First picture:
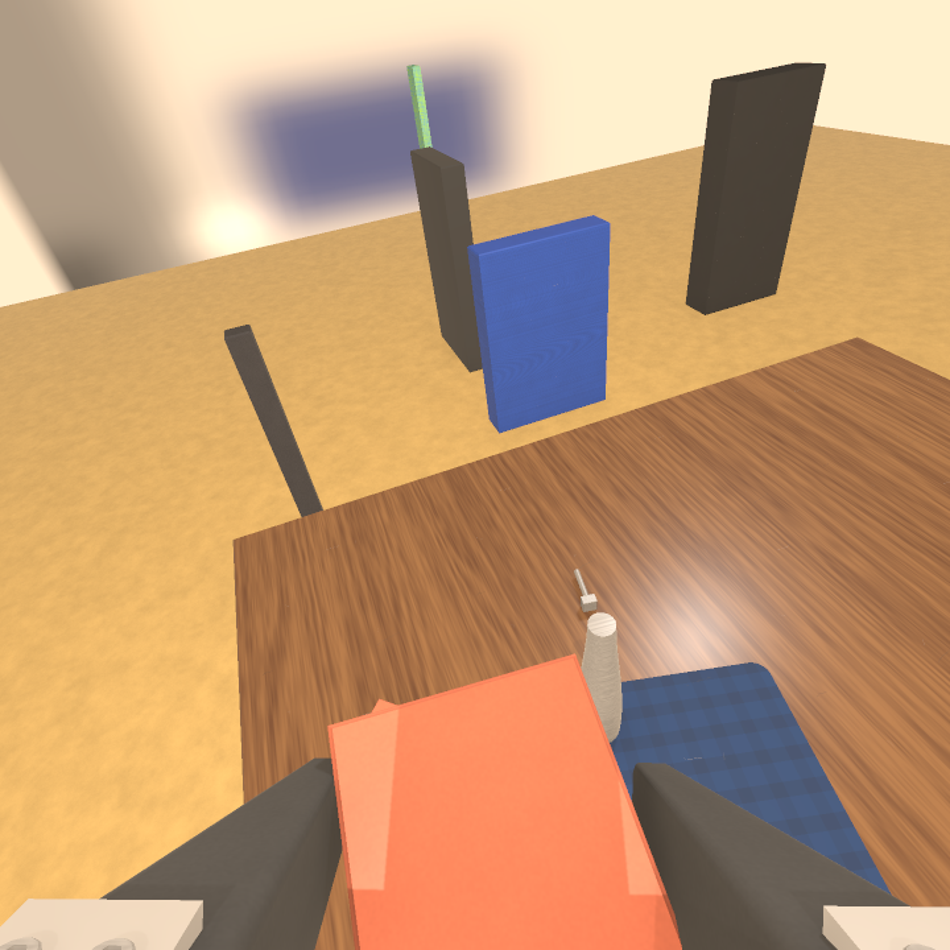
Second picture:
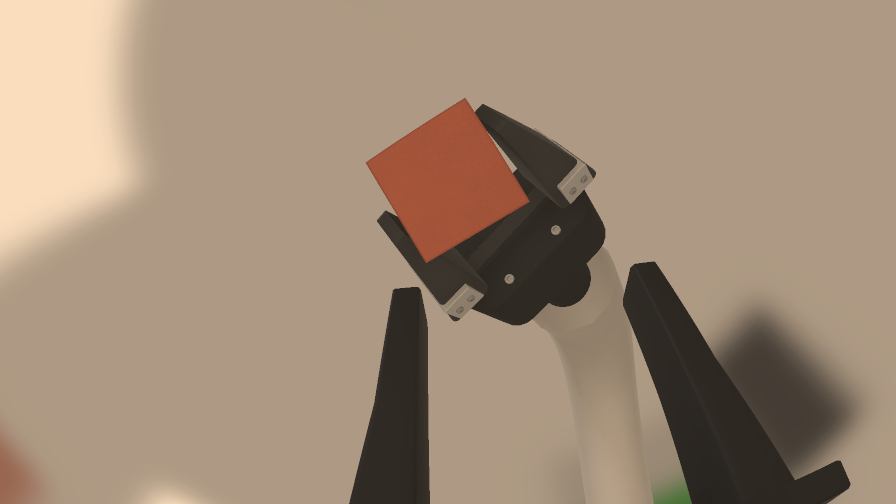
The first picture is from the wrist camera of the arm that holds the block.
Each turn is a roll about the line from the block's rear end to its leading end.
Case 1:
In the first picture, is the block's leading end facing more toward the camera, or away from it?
Away
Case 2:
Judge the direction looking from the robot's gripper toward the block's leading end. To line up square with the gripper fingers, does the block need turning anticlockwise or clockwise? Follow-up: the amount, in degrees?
16° clockwise
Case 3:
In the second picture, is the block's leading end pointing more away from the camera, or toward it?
Toward
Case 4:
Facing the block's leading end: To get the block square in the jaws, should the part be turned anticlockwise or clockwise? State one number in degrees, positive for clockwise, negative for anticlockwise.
-16
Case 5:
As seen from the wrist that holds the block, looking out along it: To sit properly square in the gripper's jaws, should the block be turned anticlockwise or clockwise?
Clockwise
